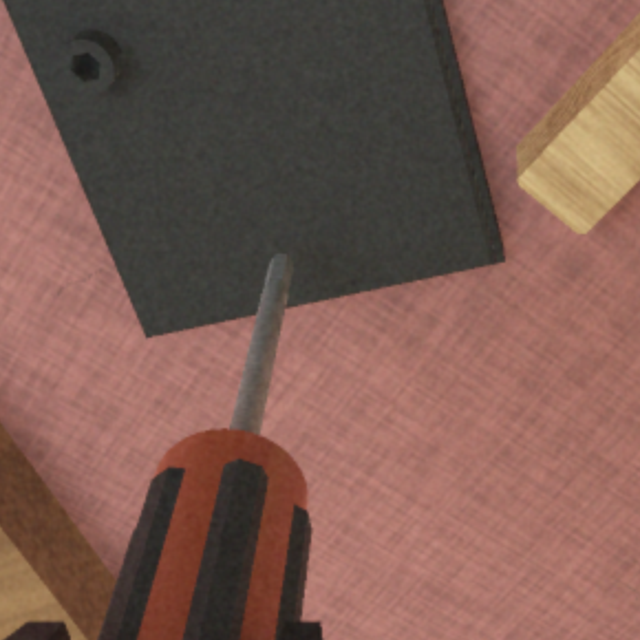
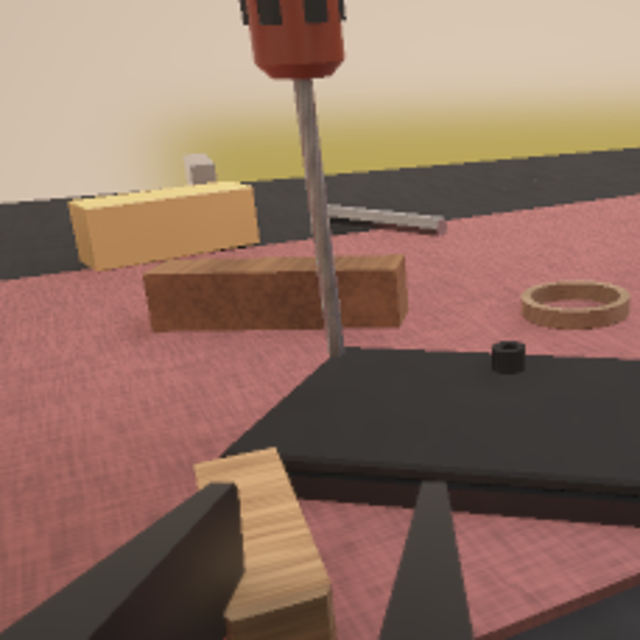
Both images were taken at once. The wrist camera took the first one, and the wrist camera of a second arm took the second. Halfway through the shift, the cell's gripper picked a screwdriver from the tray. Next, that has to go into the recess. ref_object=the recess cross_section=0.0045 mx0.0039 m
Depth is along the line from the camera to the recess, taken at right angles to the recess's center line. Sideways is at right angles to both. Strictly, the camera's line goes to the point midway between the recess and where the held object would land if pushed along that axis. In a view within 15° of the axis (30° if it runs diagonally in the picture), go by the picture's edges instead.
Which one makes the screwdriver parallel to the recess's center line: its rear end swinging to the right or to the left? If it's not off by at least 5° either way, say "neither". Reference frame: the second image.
neither
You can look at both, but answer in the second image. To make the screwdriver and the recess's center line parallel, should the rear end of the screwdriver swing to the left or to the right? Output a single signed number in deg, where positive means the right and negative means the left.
1
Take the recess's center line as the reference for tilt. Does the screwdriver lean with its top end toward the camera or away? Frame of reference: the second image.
toward
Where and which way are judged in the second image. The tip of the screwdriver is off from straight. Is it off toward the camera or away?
away
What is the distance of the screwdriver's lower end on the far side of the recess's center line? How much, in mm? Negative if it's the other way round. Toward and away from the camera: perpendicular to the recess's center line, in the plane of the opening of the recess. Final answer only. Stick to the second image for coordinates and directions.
-7.6
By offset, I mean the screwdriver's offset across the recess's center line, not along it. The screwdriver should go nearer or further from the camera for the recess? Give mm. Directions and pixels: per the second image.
Further, 7.6 mm.
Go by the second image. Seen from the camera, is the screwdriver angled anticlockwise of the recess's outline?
No
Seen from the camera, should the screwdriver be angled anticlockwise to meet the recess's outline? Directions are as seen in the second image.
Yes
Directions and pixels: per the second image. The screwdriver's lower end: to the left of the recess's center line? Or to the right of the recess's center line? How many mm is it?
Left, 39.9 mm
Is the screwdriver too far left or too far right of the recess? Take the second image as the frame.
left
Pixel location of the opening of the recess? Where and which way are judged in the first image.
[85, 67]
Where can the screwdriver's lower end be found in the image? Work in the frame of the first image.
[282, 263]
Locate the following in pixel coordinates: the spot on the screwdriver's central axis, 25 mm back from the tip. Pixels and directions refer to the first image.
[265, 337]
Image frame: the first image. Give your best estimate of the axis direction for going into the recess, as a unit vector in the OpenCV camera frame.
[0.03, -0.52, 0.85]
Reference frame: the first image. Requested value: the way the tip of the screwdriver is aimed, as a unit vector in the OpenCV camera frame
[-0.02, -0.51, 0.86]
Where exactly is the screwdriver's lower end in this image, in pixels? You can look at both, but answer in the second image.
[336, 354]
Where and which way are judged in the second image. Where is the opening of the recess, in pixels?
[508, 346]
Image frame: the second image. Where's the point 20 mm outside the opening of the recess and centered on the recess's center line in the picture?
[505, 265]
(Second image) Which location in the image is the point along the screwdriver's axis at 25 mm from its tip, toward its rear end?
[323, 247]
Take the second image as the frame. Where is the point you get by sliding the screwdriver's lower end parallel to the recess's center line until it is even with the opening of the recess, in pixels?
[338, 369]
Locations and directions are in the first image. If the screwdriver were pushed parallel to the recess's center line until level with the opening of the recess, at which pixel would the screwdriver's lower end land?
[285, 253]
